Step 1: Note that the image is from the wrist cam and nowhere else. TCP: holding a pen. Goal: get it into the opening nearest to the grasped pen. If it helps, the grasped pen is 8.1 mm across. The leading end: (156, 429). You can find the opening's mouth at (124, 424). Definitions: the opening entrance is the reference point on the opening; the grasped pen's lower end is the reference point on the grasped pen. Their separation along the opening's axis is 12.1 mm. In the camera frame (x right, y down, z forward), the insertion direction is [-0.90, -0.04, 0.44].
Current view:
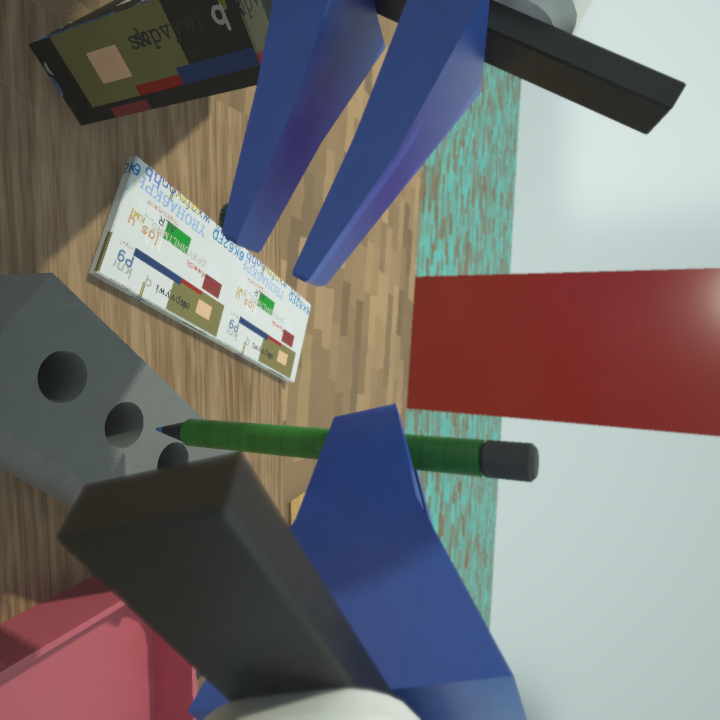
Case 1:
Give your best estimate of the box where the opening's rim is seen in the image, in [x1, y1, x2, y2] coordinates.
[104, 401, 143, 448]
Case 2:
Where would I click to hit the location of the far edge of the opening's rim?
(143, 427)
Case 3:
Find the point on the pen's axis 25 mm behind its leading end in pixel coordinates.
(217, 434)
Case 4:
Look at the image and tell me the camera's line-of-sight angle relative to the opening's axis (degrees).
41
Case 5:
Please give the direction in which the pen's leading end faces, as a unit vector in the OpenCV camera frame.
[-0.88, 0.00, 0.47]
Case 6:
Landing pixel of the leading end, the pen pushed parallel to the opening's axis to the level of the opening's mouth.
(128, 425)
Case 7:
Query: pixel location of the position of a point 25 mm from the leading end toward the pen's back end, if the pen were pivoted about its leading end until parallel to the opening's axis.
(219, 437)
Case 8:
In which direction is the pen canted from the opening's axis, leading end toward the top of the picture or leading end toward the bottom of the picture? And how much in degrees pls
2 deg down
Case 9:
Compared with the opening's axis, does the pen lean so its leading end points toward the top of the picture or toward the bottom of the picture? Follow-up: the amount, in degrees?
2 deg down
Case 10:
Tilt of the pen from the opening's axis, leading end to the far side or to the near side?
far side
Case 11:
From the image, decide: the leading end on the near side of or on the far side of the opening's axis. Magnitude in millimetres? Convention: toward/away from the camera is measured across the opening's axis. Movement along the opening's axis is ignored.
2 mm to the far side
